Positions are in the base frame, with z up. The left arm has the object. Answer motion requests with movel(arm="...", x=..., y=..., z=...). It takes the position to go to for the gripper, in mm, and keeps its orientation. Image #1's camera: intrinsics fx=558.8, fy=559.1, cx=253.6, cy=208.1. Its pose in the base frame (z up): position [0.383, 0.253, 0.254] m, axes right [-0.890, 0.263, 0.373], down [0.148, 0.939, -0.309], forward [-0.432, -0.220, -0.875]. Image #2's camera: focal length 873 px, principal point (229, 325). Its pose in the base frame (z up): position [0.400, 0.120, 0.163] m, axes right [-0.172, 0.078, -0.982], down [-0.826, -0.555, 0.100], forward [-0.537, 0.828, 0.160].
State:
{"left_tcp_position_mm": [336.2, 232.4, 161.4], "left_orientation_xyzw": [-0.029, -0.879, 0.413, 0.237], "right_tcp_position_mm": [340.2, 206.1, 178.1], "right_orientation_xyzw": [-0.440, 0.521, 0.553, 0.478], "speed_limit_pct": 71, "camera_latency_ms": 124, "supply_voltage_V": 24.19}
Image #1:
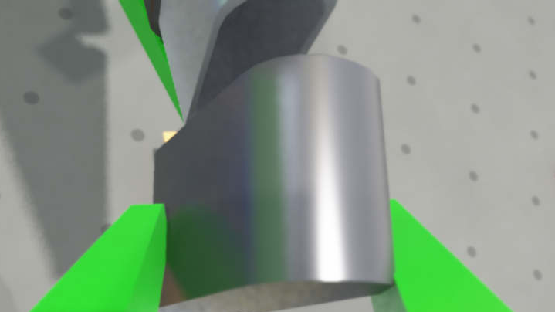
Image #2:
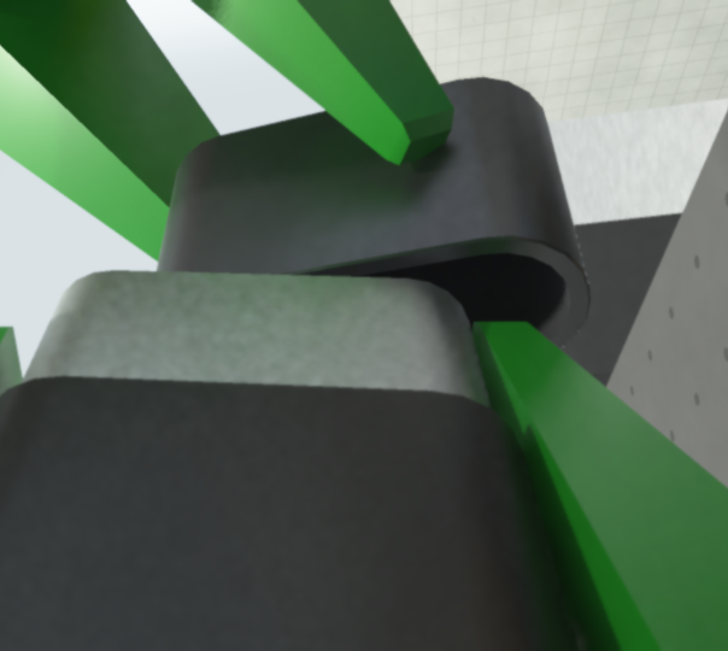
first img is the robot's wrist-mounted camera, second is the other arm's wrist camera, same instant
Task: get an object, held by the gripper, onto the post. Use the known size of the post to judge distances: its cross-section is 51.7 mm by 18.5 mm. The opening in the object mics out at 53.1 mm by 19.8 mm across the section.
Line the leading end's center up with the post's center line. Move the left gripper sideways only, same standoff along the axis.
movel(arm="left", x=340.2, y=232.5, z=173.2)
